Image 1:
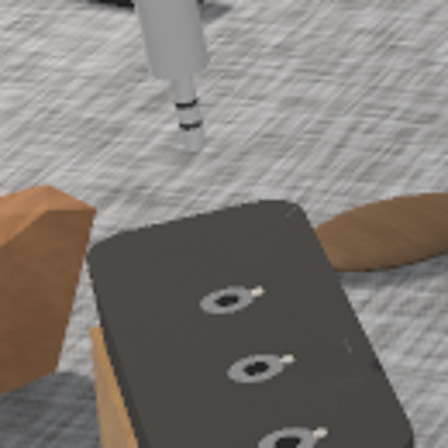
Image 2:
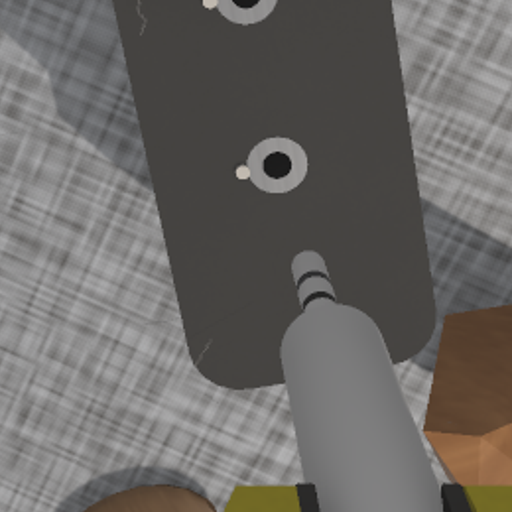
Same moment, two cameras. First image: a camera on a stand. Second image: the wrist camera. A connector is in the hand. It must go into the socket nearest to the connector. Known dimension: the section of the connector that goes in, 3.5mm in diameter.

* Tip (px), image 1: (196, 149)
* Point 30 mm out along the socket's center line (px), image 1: (192, 125)
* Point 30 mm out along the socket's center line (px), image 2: (311, 307)
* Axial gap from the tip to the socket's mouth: 27.5 mm
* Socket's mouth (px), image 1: (227, 300)
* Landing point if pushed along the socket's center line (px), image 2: (276, 142)

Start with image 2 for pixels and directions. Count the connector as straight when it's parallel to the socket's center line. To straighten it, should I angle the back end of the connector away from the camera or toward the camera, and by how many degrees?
Away from the camera, 3 degrees

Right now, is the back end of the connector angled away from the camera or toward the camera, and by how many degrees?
Toward the camera, 3 degrees
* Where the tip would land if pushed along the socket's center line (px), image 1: (227, 310)

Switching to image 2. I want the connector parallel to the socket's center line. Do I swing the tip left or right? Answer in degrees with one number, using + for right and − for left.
+1

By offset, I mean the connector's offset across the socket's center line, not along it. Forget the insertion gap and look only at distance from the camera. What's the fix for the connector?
Move it away from the camera.
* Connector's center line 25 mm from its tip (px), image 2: (359, 446)
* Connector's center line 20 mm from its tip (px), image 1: (171, 30)
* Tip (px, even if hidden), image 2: (307, 263)
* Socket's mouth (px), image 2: (277, 165)
